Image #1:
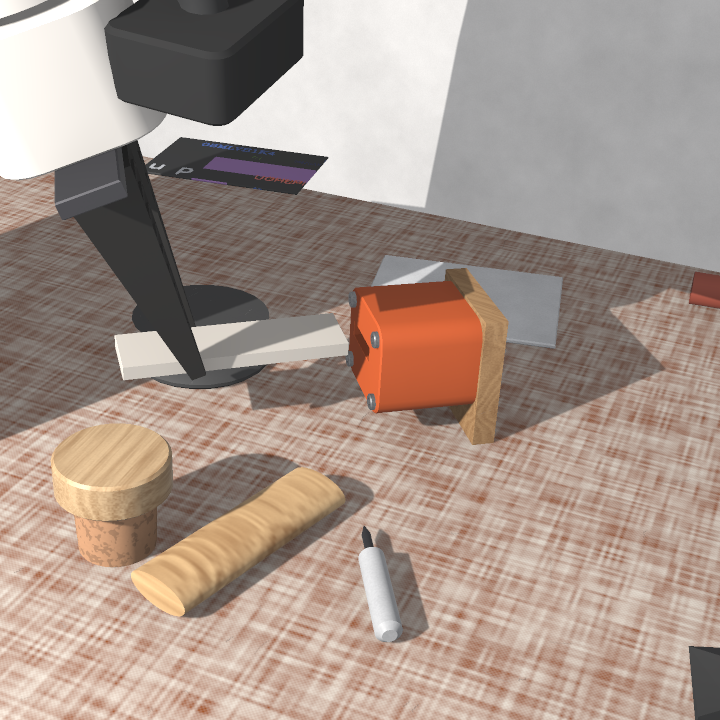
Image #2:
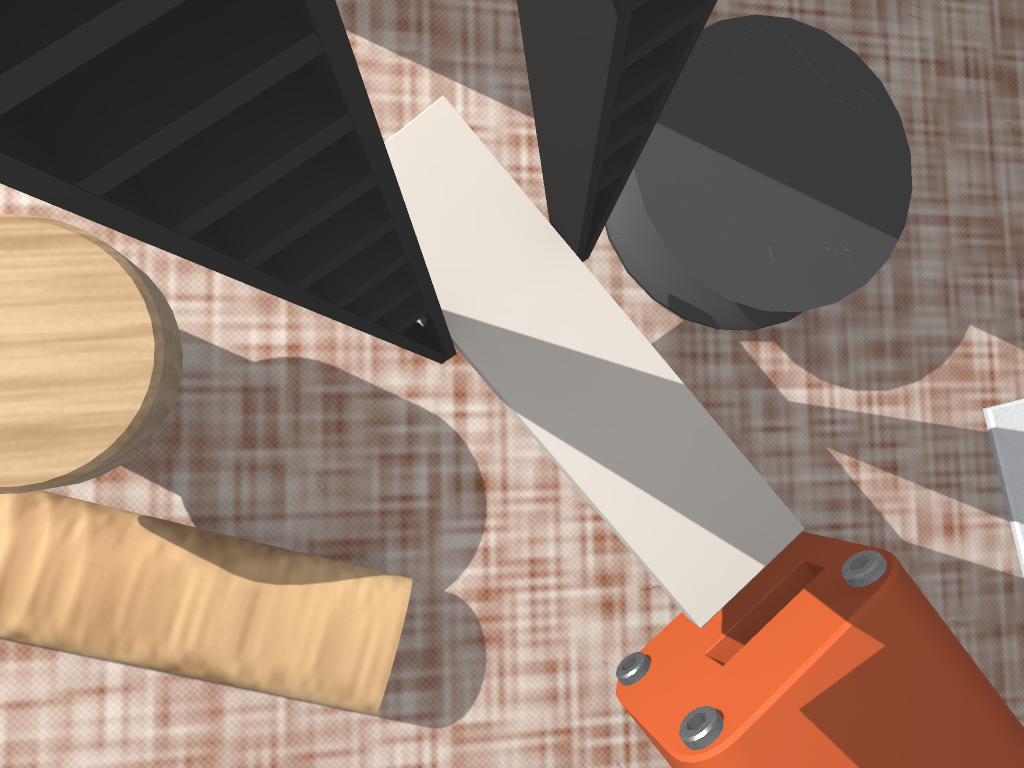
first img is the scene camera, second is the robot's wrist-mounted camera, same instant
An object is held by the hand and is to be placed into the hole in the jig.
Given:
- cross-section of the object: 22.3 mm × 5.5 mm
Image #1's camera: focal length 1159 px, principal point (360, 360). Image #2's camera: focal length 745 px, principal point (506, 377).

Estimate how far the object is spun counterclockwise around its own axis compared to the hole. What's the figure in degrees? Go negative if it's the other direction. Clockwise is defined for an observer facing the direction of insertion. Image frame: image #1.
-4

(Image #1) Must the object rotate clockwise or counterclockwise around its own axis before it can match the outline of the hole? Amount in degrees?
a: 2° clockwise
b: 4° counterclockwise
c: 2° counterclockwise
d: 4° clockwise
b

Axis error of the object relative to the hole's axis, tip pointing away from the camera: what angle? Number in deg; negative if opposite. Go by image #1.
2

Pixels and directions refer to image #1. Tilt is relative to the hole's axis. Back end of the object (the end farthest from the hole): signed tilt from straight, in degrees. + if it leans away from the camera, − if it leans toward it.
-2°

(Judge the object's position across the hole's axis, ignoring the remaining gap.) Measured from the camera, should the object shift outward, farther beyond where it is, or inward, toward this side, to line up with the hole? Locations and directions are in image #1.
Outward

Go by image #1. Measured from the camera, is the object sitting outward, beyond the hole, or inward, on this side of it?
Inward

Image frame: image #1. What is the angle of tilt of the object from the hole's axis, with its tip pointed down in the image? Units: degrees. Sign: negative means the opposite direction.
-1

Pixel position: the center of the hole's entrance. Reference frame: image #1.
(361, 341)

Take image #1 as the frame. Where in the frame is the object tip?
(340, 333)

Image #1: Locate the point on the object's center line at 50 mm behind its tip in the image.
(213, 347)

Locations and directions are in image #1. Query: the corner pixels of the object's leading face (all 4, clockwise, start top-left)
(333, 312), (349, 343), (348, 355), (332, 324)

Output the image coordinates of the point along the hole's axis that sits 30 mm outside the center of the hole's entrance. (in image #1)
(286, 347)

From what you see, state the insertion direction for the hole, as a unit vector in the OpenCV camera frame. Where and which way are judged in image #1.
[0.97, -0.08, 0.24]

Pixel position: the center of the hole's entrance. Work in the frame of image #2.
(764, 610)

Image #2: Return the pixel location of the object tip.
(746, 574)

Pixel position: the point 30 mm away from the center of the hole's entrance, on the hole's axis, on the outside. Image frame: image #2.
(653, 466)

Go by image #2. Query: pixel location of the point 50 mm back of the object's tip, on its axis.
(539, 330)

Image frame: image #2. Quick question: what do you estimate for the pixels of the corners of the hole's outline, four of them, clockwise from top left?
(705, 653), (802, 560), (825, 566), (723, 665)

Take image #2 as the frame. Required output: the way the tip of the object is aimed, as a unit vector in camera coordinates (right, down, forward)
[0.65, 0.76, 0.06]

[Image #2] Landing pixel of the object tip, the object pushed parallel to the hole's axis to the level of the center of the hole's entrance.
(778, 616)

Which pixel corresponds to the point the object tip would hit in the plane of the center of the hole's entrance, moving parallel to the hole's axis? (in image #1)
(361, 331)
